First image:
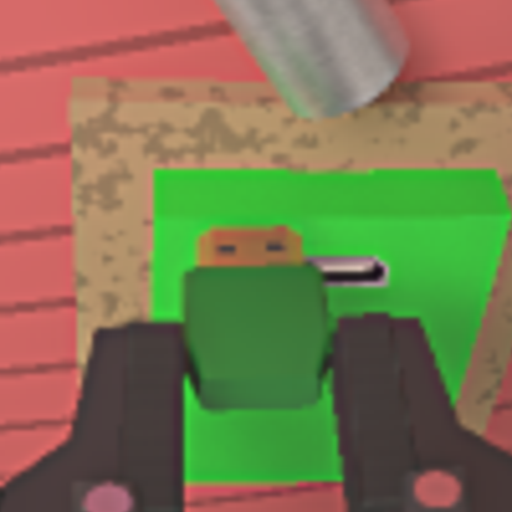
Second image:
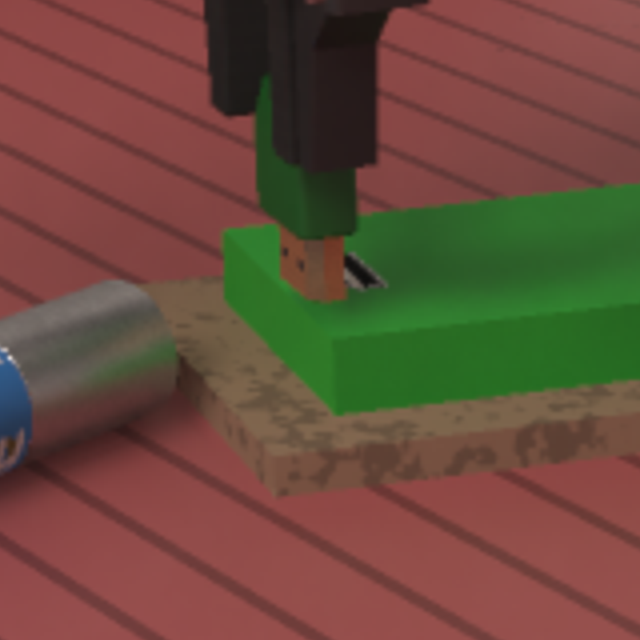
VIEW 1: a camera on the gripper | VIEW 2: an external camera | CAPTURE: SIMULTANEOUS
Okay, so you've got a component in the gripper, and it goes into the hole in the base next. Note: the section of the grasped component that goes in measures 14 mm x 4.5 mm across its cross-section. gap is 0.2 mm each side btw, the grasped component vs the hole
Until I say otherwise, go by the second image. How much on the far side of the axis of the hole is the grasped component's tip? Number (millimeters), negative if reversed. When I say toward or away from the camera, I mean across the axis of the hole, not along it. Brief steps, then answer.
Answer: The second image: tip at (310, 287), hole at (348, 271)
The first image: tip at (248, 238), hole at (334, 271)
Let g be the gap along the axis, d the offset away from the second image's camera, and s the offset to the right in the second image
s ≈ -5.1 mm
In the second image it looks -1.9 mm out along the axis: 0.95 g + 0.3 d = -1.9
In the first image it looks -10.6 mm across the axis (right is positive): 0.87 d - 0.49 s = -10.6
Solving: g = 2.8 mm, d = -15.1 mm
So: -15.1

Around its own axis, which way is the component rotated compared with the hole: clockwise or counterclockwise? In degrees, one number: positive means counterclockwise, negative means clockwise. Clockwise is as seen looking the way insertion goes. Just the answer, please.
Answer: 3

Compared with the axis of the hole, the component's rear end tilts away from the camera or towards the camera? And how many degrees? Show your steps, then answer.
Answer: Tip at (310, 287)
10 mm back along its center line: (307, 213)
If it were straight, that would be at (307, 213)
The difference has a component of 0.0 px towards the camera
At about 2.27 px/mm, that's 0.0 / 2.27 = 0.0 mm
Its rear end leans asin(0.0 / 10) = 0° that way
So: 0°
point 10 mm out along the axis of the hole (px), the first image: (341, 322)
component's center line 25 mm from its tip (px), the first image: (259, 381)
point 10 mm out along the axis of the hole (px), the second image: (345, 198)
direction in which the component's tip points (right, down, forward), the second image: [0.05, 0.99, 0.13]
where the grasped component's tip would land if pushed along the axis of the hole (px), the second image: (311, 308)
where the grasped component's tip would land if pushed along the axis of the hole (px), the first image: (247, 224)
